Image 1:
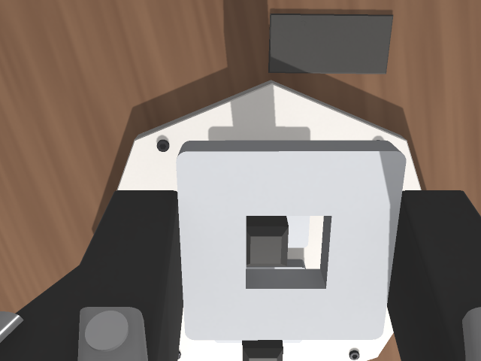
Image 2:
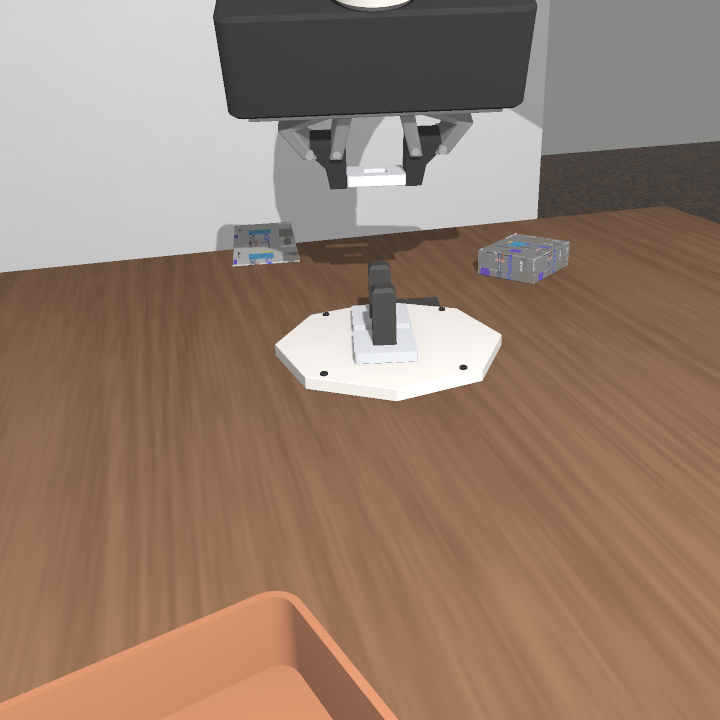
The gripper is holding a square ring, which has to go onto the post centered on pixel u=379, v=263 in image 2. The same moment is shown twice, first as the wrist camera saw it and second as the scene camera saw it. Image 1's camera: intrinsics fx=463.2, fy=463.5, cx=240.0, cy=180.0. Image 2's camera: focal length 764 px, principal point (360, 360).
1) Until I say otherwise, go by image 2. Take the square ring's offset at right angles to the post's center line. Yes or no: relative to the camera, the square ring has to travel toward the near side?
Yes

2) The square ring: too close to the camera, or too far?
Too far

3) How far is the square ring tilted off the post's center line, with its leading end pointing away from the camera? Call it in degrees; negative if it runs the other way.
0

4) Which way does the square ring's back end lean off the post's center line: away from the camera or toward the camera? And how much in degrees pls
0 deg

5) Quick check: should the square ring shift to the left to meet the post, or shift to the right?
It should shift to the right.

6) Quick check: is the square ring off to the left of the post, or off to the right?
It's off to the left.
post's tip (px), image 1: (265, 250)
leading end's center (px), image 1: (283, 235)
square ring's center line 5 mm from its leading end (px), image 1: (286, 250)
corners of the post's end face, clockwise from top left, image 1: (250, 236), (281, 236), (280, 263), (250, 263)
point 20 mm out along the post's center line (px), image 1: (270, 293)
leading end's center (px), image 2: (375, 180)
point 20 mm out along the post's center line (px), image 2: (378, 228)
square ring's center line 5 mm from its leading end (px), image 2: (375, 172)
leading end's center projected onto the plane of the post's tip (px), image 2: (377, 250)
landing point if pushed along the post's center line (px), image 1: (269, 157)
